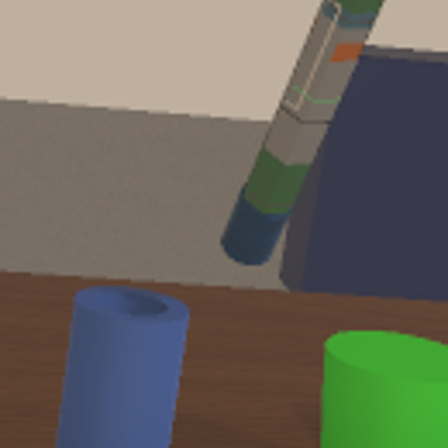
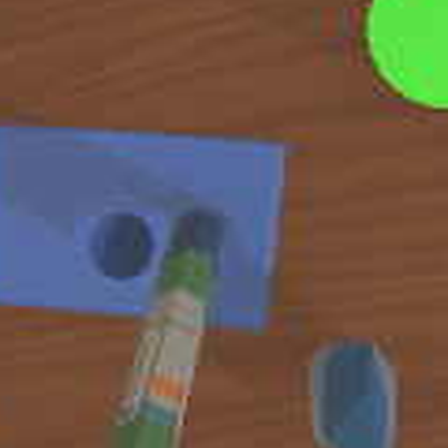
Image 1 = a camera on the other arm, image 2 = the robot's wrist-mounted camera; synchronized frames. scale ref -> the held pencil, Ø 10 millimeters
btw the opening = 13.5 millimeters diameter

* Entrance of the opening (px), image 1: (132, 303)
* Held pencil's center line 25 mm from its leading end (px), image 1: (285, 155)
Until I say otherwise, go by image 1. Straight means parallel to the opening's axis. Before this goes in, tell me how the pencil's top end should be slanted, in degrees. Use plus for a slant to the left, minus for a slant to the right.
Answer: +9.4°
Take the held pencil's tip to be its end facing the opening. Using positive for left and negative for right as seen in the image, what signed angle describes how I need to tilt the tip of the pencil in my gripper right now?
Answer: -9.4°
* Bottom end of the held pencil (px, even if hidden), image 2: (199, 230)
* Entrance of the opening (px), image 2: (121, 246)
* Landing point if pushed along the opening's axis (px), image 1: (235, 312)
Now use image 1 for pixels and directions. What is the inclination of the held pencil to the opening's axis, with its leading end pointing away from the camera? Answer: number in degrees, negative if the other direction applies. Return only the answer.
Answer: 31.0
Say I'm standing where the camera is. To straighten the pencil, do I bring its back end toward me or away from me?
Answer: Away
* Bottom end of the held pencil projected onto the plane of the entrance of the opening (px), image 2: (218, 232)
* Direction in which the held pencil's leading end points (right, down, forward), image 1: [-0.19, 0.62, 0.76]
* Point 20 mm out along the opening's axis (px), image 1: (146, 200)
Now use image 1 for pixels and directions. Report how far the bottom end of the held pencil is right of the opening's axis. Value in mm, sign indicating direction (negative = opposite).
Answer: 19.3
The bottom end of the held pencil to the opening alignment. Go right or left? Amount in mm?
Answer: Left, 19.3 mm
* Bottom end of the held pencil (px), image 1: (245, 249)
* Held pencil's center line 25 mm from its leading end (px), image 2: (180, 303)
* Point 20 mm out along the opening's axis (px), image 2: (84, 245)
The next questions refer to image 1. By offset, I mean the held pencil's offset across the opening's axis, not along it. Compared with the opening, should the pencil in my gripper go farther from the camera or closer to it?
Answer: It should go closer to the camera.
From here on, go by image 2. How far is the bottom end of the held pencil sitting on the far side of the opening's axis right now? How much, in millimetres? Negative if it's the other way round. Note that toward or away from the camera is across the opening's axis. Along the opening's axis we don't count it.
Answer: -19.5
